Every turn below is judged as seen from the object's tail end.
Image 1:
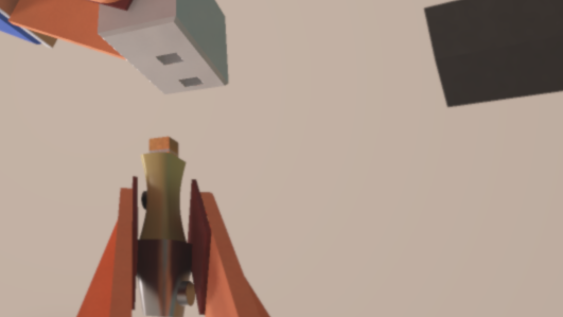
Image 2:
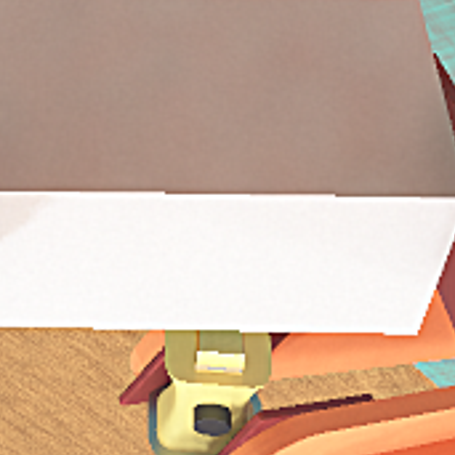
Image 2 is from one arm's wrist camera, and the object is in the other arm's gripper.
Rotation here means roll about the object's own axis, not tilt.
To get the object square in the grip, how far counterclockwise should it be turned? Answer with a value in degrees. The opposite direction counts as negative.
-31
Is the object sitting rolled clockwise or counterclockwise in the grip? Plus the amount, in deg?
counterclockwise, 31 degrees
